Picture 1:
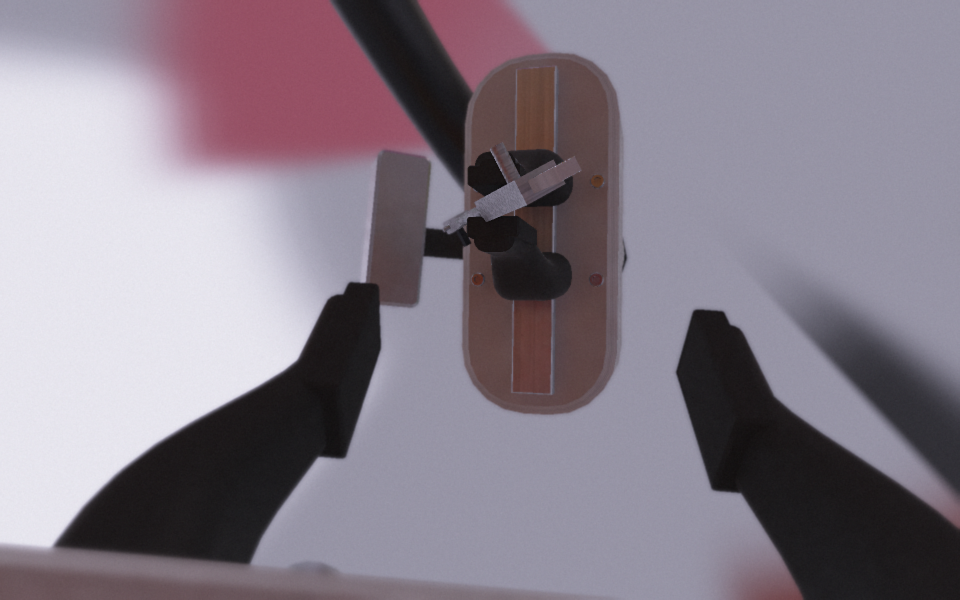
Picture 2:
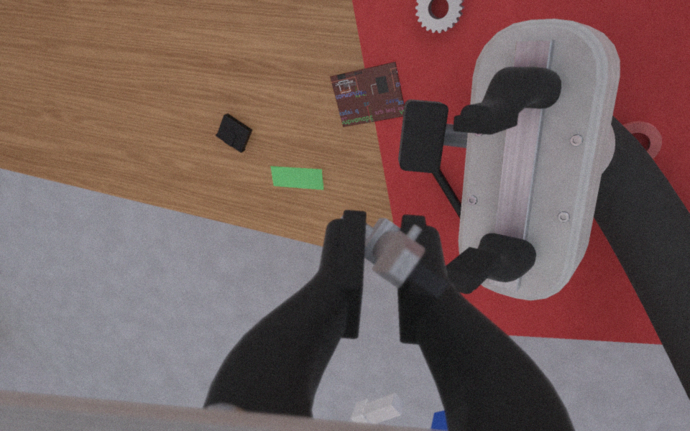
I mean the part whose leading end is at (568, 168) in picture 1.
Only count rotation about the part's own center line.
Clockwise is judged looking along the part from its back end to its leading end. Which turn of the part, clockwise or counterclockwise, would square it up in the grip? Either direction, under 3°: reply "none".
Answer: counterclockwise
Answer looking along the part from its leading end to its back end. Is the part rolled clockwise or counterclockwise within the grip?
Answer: counterclockwise
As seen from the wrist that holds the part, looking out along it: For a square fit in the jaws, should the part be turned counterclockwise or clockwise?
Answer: counterclockwise
